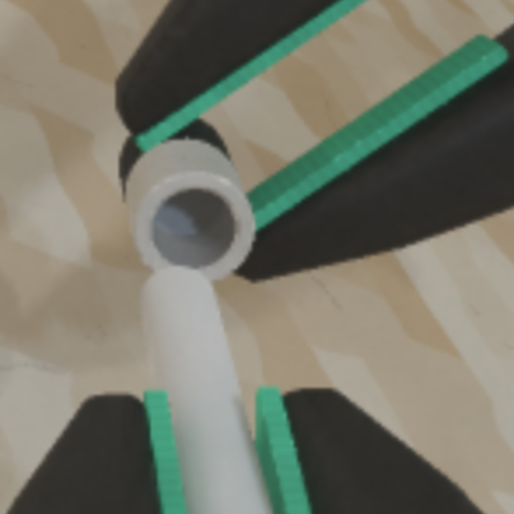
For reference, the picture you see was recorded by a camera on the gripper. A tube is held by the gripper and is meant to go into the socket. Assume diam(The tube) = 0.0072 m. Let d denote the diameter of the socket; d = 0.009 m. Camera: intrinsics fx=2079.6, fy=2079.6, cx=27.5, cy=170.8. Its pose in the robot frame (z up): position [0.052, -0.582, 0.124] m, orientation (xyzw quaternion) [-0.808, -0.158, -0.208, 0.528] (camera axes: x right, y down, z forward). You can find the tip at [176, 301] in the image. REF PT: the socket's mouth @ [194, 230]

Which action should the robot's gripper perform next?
Swing the tube's back end 4 degrees toward the camera, pivoting on its tip. Move the tube 3.6 mm right and 3.1 mm away from the camera. Then push it straight in.
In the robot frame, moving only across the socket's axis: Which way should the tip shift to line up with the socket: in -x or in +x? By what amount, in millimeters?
4.7 mm +x
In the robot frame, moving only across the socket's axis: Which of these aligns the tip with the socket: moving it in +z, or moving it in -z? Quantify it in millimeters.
0.4 mm +z
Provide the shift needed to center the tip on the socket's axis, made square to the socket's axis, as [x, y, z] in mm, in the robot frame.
[4.7, 0.1, 0.4]
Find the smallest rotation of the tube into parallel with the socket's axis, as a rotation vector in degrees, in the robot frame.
[-3, 0, -2]
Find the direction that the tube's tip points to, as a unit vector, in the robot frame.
[-0.03, 1.00, -0.06]
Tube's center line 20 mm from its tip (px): [198, 399]
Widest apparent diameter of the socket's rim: 85 px
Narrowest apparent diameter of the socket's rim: 79 px
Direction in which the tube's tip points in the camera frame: [-0.03, -0.36, 0.93]
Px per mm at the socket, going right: 9.4
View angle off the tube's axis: 25 degrees
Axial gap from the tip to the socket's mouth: 26.3 mm
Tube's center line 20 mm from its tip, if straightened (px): [198, 385]
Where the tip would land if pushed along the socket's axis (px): [153, 213]
